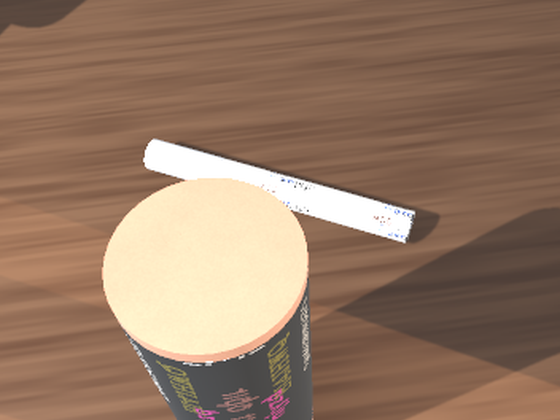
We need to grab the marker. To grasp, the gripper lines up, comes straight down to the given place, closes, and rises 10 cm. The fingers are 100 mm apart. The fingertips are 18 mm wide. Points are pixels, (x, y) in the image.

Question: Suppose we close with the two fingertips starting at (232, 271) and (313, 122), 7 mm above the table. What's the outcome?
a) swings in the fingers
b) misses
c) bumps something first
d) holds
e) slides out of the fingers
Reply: d
